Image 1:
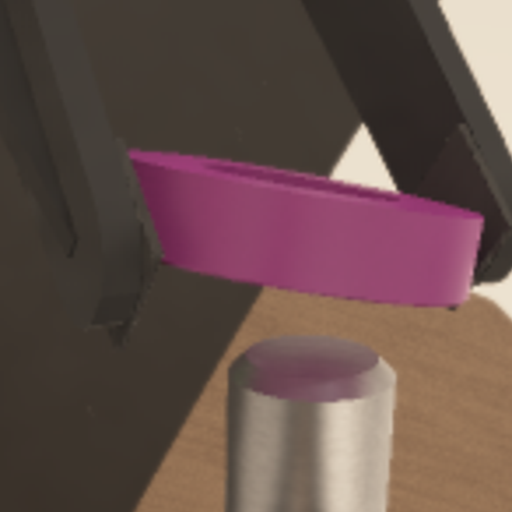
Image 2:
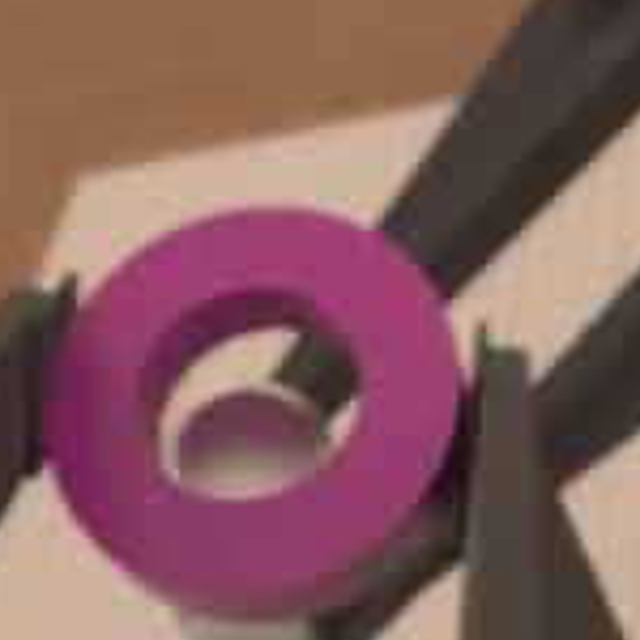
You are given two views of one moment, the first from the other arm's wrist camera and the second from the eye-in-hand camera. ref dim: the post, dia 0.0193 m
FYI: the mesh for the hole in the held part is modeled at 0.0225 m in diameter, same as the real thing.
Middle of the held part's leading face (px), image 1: (285, 265)
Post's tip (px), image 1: (312, 355)
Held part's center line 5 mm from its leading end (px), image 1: (293, 221)
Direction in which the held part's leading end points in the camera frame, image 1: [-0.19, 0.95, 0.26]
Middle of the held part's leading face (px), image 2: (267, 430)
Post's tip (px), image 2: (246, 451)
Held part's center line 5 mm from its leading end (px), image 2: (256, 409)
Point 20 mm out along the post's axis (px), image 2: (237, 362)
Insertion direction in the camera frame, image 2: [-0.03, 0.56, 0.83]
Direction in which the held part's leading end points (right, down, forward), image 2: [0.17, 0.51, 0.84]
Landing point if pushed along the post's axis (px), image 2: (271, 472)
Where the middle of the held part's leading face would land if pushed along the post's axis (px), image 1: (281, 353)
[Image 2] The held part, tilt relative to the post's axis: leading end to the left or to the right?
Right
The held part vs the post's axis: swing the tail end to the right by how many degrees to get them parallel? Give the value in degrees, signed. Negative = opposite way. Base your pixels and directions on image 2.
11
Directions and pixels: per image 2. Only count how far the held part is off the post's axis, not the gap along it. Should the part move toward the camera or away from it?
away
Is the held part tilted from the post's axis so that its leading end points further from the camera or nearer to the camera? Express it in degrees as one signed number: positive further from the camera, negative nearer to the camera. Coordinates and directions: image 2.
1
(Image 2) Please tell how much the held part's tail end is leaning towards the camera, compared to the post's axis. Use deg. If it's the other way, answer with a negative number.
1
